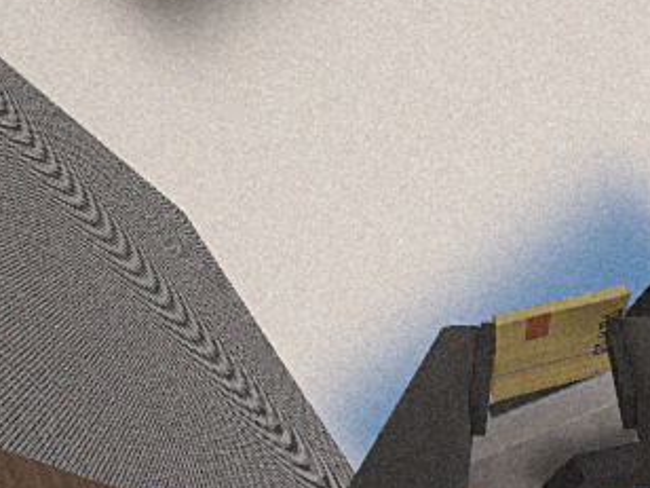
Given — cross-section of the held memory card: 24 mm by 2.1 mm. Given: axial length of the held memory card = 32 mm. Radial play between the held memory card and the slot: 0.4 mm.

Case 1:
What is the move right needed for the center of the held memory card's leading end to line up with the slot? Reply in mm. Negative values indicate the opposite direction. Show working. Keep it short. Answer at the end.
Leading end at (550, 382), slot at (543, 388)
Gap along the axis ≈ 9.9 mm
Pushed straight in, it lands at (549, 401)
Its miss has a component of 6.1 px right
Scale that way ≈ 4.76 px/mm
Offset = 6.1 / 4.76 = 1.3 mm
=> -1.3
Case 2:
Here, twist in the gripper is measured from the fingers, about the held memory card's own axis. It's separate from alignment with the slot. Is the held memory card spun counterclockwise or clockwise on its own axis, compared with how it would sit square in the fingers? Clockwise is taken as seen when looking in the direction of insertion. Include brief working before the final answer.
Across its leading end, its midline runs from (492, 397) to (606, 367)
Square in the fingers, that would run from (490, 383) to (609, 381)
So it's rolled about 15° counterclockwise
=> Counterclockwise
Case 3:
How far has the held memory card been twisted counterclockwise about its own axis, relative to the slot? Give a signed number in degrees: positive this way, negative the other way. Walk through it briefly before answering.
Across its leading end, its midline runs from (492, 397) to (606, 367)
Matched to the slot, that would run from (494, 403) to (604, 361)
So it's rolled about 7° clockwise
=> -7
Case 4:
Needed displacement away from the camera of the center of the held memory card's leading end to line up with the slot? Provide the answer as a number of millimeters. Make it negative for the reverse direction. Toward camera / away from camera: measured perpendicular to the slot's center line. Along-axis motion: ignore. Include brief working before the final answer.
Leading end at (550, 382), slot at (543, 388)
Gap along the axis ≈ 9.9 mm
Pushed straight in, it lands at (549, 401)
Its miss has a component of 12.8 px towards the camera
Scale that way ≈ 4.41 px/mm
Offset = 12.8 / 4.41 = 2.9 mm
=> 2.9
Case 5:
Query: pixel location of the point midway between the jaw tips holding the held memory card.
(549, 333)
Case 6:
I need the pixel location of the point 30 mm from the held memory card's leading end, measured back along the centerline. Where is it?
(562, 309)
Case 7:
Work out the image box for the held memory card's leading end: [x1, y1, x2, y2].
[490, 363, 608, 402]
